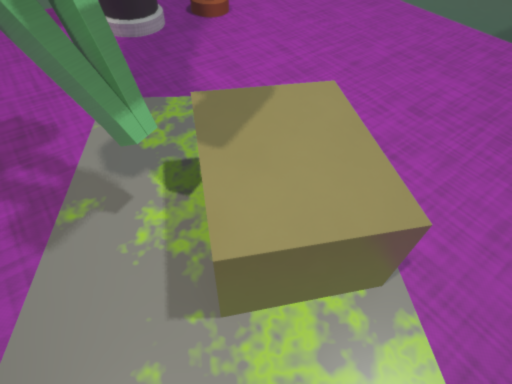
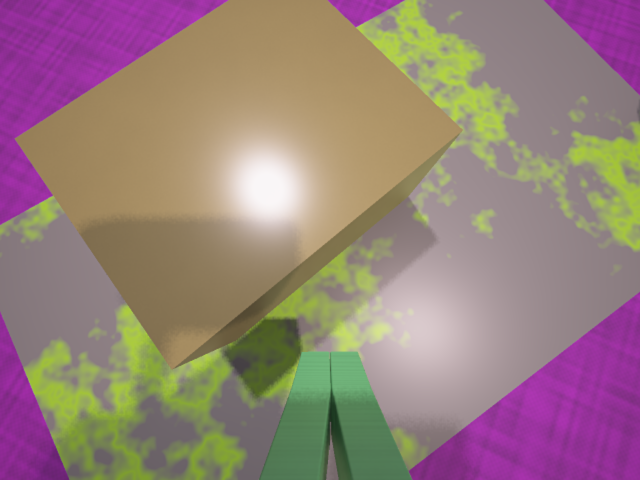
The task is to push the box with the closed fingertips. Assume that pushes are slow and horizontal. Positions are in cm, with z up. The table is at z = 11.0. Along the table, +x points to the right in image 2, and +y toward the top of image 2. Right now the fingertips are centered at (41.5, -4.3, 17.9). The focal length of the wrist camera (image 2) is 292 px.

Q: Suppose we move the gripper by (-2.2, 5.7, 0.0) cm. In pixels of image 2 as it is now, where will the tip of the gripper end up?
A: (271, 216)

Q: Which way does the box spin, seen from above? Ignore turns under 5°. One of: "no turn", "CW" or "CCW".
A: no turn

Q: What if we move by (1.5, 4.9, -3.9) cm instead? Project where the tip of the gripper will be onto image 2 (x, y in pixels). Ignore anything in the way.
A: (356, 253)

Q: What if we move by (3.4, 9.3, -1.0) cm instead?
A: (403, 145)
